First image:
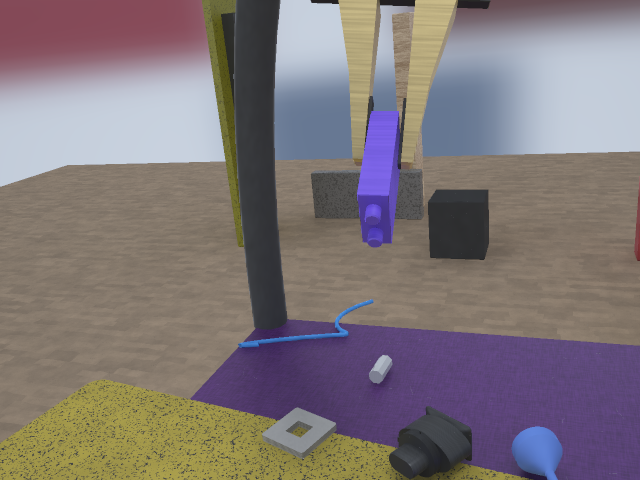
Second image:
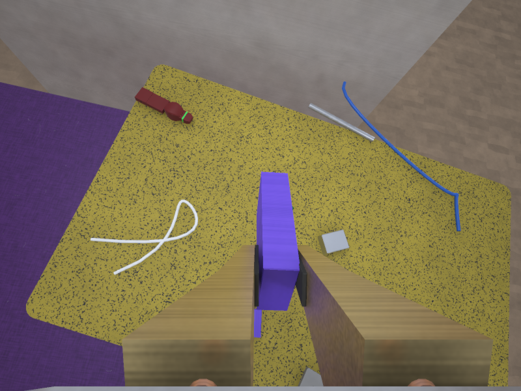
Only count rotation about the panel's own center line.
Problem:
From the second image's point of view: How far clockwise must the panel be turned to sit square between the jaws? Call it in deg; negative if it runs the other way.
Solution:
-4.4
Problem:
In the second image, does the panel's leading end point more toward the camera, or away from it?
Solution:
away
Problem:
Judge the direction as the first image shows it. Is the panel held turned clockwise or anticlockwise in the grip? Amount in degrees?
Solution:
anticlockwise, 4.4°
